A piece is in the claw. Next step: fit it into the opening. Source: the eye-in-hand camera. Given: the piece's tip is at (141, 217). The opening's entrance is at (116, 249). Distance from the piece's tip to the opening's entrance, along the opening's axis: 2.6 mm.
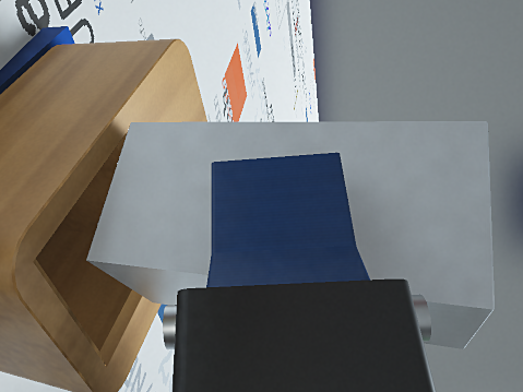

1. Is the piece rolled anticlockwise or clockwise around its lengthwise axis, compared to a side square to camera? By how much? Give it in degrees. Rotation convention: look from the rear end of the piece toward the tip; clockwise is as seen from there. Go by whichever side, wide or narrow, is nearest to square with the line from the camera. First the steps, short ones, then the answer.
Across its tip, its midline runs from (122, 283) to (158, 158)
Square to the camera, that would run from (135, 286) to (147, 150)
So it's rolled about 21° clockwise
Answer: Clockwise, 21°
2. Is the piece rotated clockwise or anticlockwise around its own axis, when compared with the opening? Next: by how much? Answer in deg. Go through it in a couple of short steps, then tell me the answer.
Across its tip, its midline runs from (122, 283) to (158, 158)
Matched to the opening, that would run from (112, 272) to (165, 172)
So it's rolled about 20° anticlockwise
Answer: Anticlockwise, 20°
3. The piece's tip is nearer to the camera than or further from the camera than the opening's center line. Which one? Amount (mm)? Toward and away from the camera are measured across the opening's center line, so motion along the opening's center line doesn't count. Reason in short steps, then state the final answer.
Tip at (141, 217), opening at (116, 249)
Gap along the axis ≈ 2.6 mm
Pushed straight in, it lands at (131, 216)
Its miss has a component of 9.9 px further from the camera
Scale that way ≈ 2.51 px/mm
Offset = 9.9 / 2.51 = 3.9 mm
Answer: Further, 3.9 mm
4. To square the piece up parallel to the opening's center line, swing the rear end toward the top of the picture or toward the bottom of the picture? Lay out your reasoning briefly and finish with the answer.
Tip at (141, 217)
50 mm back along its center line: (391, 237)
If it were straight, that would be at (391, 245)
The difference has a component of 7.7 px toward the top of the picture
At about 5.73 px/mm, that's 7.7 / 5.73 = 1.3 mm
Its rear end leans asin(1.3 / 50) = 1° that way, so its tip points toward the bottom of the picture
Answer: Down
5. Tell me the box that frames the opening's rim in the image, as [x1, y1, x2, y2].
[45, 146, 164, 353]
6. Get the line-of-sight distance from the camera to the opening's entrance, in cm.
10.3 cm
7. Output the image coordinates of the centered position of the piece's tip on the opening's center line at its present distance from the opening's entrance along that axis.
(127, 251)
